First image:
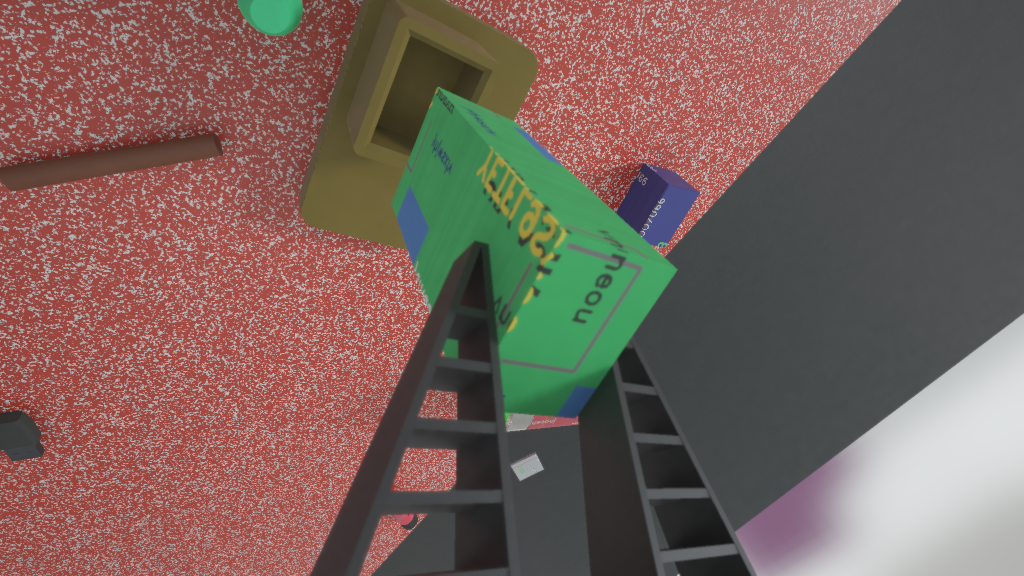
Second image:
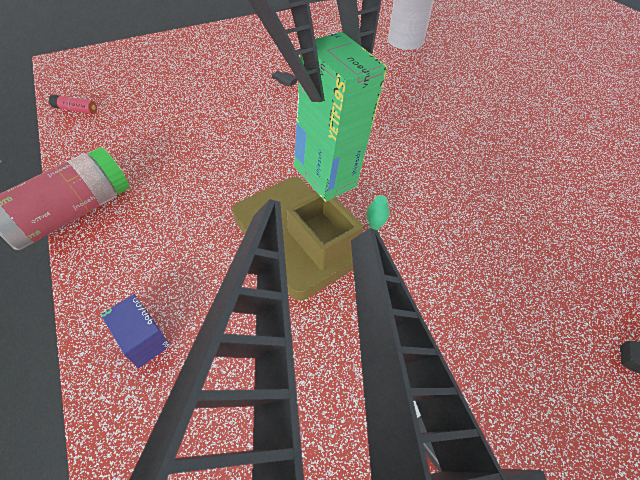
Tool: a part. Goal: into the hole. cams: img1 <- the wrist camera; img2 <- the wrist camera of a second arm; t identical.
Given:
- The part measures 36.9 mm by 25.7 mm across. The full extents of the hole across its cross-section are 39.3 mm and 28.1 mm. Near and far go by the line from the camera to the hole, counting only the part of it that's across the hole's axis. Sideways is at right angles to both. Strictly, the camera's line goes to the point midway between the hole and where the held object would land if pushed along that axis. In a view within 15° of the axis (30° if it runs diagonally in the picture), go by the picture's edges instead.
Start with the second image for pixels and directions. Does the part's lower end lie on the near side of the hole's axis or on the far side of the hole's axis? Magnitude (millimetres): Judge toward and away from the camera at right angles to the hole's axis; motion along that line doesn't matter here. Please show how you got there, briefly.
The second image: tip at [324, 176], hole at [324, 216]
The first image: tip at [453, 162], hole at [427, 109]
Let g be the gap along the axis, d the offset away from the second image's camera, and s the offset to the right in the second image
s ≈ -1.0 mm
In the second image it looks 27.0 mm out along the axis: 0.65 g + 0.76 d = 27.0
In the first image it looks -1.2 mm across the axis (right is positive): -1.0 d + 0.01 s = -1.2
Solving: g = 40.1 mm, d = 1.2 mm
So: 1.2 mm to the far side
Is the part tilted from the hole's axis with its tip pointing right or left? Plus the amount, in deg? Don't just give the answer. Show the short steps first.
Tip at [324, 176]
50 mm back along its center line: [334, 114]
If it were straight, that would be at [328, 111]
The difference has a component of 6.5 px right
At about 1.76 px/mm, that's 6.5 / 1.76 = 3.7 mm
Its back end leans asin(3.7 / 50) = 4° that way, so its tip points left
So: 4 deg left
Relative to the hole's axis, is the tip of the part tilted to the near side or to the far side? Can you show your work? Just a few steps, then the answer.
If it were straight, the part would be seen about 47° from end-on
It's seen about 45° from end-on
Its back end leans 47 - 45 = 2° to the near side, so its tip points to the far side
So: far side
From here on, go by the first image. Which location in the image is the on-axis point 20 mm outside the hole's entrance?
[440, 131]
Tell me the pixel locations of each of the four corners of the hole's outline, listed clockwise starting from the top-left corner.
[411, 37], [485, 73], [441, 169], [370, 144]
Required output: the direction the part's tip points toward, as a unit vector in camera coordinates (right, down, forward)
[-0.35, -0.55, 0.76]
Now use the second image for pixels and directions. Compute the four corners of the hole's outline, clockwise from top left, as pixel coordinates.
[294, 208], [323, 193], [355, 225], [324, 242]
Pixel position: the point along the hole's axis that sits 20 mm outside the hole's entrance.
[325, 198]
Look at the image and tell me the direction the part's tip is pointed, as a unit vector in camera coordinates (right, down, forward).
[-0.08, 0.57, 0.81]
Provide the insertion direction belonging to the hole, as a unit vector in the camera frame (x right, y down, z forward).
[-0.01, 0.61, 0.79]
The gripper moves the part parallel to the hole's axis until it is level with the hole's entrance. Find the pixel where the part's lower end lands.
[322, 215]
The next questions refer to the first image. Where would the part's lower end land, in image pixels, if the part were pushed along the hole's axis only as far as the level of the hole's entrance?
[426, 113]
